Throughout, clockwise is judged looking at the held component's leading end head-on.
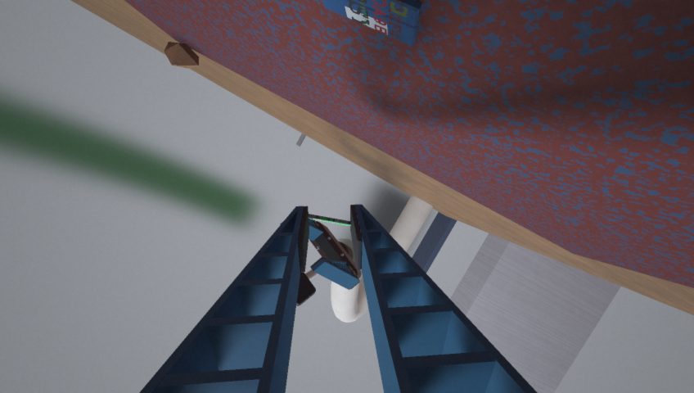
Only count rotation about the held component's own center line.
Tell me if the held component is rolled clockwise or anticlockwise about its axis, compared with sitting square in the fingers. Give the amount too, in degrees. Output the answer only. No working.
anticlockwise, 12 degrees
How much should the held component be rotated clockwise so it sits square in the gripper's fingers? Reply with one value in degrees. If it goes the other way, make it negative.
12
